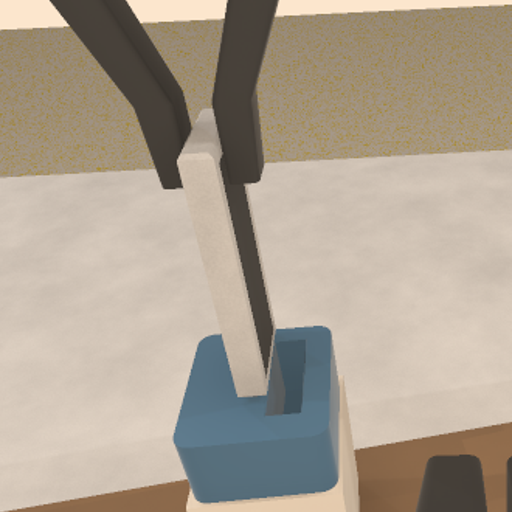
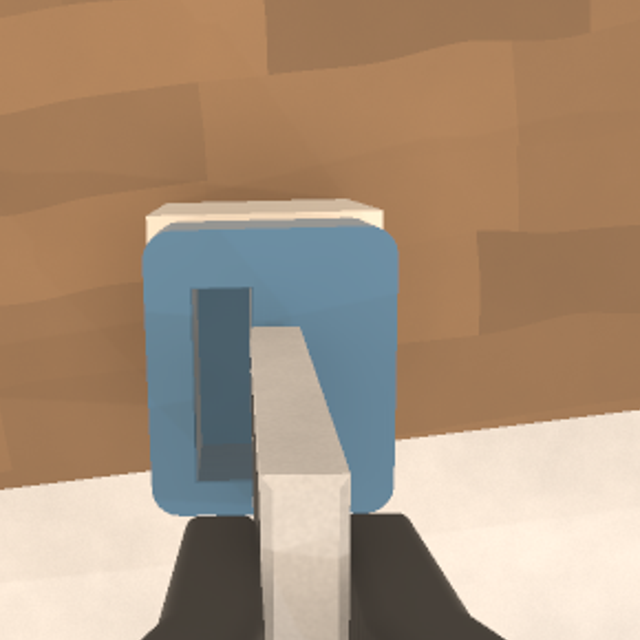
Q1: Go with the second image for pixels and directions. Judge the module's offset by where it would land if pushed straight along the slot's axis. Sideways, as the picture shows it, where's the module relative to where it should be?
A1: Too far right
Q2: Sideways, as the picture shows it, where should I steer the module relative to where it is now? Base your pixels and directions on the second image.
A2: Further left
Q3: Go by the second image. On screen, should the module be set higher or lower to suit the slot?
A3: higher
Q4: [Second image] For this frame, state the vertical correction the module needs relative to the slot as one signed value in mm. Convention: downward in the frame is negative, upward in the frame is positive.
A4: +6.7 mm
